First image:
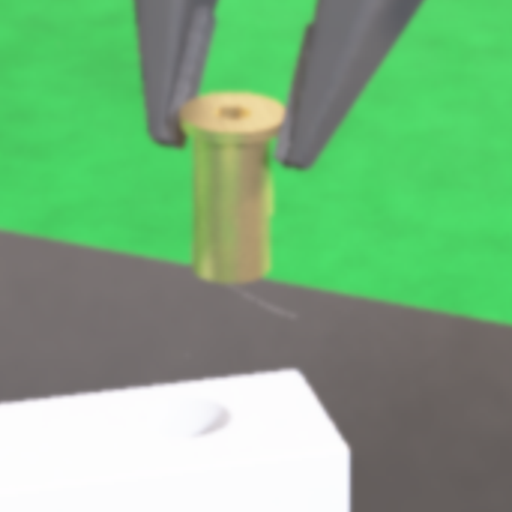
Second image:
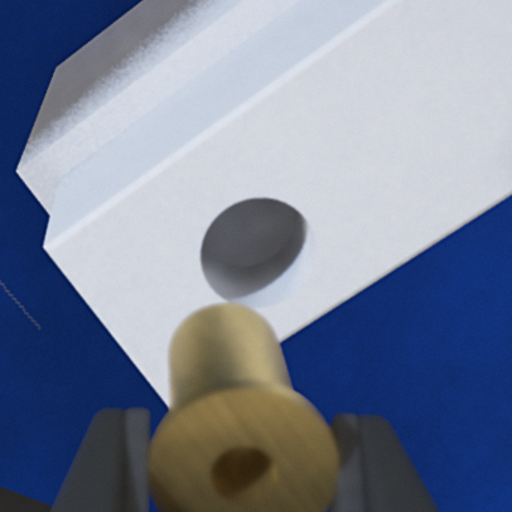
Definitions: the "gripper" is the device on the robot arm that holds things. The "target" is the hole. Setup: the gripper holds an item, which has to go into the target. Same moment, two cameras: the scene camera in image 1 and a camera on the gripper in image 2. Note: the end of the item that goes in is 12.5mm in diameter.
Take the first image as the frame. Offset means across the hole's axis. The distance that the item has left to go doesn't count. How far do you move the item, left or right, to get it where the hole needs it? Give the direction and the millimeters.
7.5 mm left
